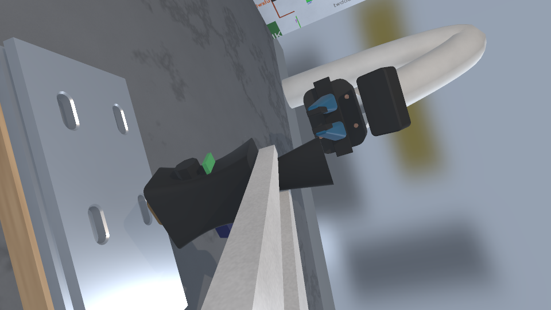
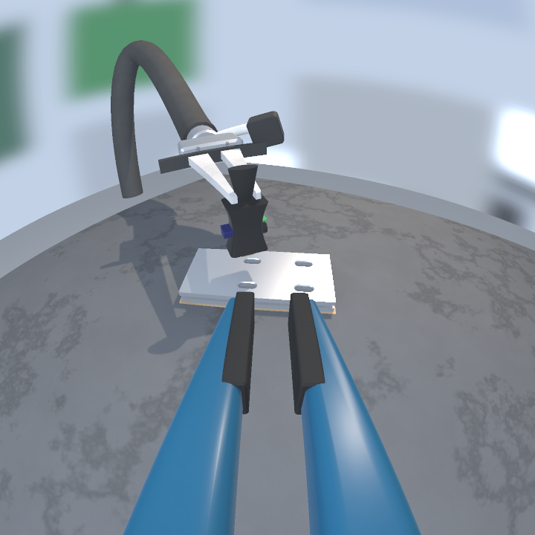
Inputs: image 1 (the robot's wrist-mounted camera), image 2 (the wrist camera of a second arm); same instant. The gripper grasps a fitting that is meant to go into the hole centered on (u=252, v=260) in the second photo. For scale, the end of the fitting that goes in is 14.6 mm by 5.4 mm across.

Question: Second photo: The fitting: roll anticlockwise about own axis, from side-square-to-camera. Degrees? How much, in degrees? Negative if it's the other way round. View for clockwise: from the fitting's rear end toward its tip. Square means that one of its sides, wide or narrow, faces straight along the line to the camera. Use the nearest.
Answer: 16
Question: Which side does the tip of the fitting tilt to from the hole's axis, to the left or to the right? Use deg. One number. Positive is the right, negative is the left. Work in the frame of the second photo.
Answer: -1
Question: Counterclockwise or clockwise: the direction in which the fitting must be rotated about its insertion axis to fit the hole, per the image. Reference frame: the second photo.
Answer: clockwise
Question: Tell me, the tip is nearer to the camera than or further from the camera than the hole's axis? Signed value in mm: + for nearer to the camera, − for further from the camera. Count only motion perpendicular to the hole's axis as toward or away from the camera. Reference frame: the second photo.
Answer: 12.2
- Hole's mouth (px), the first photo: (98, 224)
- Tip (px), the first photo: (155, 211)
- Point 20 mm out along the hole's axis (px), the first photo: (140, 212)
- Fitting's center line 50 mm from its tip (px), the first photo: (258, 181)
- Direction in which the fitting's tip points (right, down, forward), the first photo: [-0.94, 0.29, 0.16]
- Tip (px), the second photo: (247, 254)
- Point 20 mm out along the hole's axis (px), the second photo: (251, 244)
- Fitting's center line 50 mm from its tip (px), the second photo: (244, 203)
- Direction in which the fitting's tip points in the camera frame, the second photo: [-0.01, 0.76, 0.65]
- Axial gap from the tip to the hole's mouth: 18.3 mm
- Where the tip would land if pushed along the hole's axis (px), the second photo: (248, 269)
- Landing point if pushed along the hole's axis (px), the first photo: (120, 221)
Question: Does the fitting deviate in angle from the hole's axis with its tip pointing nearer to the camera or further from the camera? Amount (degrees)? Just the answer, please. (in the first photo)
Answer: Further, 1°
